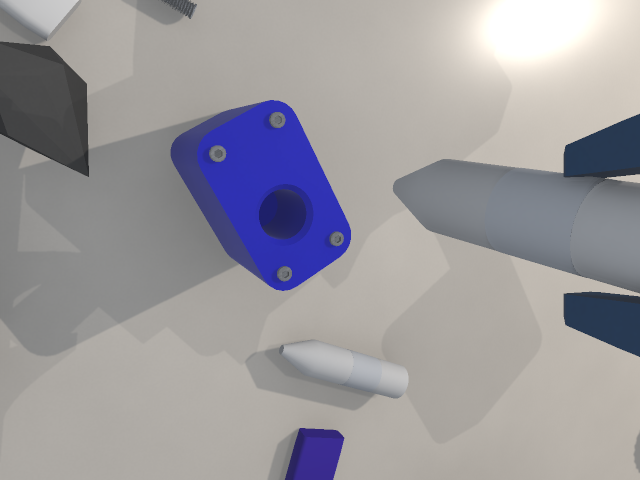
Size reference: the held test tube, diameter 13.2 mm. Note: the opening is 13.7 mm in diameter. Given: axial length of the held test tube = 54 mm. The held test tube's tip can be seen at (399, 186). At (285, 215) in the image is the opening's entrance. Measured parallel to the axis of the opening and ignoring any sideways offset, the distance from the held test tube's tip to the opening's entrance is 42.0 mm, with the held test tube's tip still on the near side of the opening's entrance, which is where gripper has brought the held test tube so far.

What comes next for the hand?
Tilt the held test tube's rear end 2 degrees toward the top of the picture and 8 degrees nearer to the camera, pivoting on its tip. Shift the held test tube 11.9 mm toward the bottom of the picture and 5.1 mm nearer to the camera. Then guide it straight in.

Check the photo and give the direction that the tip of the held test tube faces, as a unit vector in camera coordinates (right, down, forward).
[-0.52, -0.22, 0.82]

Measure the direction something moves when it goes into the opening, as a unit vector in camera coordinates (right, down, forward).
[-0.42, -0.16, 0.90]

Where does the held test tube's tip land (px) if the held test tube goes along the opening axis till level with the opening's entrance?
(311, 175)

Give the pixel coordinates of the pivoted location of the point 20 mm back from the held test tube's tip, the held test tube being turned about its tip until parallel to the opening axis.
(468, 196)
